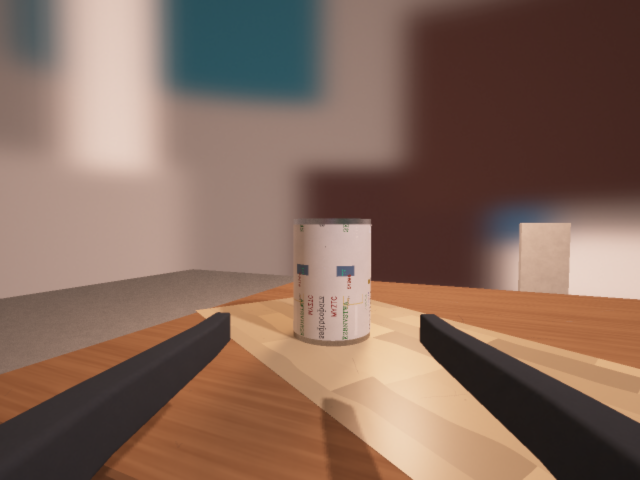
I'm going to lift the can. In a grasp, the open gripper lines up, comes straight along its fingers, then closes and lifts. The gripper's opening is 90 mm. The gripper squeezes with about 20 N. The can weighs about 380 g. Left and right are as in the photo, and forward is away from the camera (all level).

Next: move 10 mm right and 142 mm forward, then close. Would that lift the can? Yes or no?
No

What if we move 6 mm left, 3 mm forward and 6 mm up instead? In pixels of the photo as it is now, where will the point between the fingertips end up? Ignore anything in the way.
(311, 314)

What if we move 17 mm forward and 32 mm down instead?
(324, 378)
